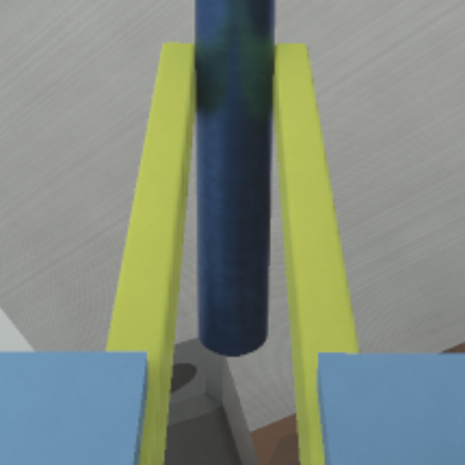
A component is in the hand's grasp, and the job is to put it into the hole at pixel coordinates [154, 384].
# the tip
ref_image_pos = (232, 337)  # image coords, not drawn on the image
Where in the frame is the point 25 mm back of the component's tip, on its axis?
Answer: (233, 214)

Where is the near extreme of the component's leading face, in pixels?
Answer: (237, 356)

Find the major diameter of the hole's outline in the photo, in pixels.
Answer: 91 px

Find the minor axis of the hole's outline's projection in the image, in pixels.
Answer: 29 px

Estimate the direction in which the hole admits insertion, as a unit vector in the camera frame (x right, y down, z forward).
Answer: [0.30, 0.95, -0.02]

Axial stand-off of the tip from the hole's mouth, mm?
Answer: 2.4 mm

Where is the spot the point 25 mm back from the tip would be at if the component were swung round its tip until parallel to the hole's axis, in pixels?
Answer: (189, 200)

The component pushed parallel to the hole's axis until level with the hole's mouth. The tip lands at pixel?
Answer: (237, 350)

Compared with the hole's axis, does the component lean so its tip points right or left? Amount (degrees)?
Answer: left, 13°

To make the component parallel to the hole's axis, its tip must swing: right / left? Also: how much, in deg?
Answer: right, 13°

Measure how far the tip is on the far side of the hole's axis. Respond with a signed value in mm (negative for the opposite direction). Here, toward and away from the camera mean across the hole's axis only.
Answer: 1.5

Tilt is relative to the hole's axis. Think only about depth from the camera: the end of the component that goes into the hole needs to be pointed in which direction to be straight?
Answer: Toward the camera

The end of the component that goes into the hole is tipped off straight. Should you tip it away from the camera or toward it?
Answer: toward

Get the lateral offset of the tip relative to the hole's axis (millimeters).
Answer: 15.3 mm
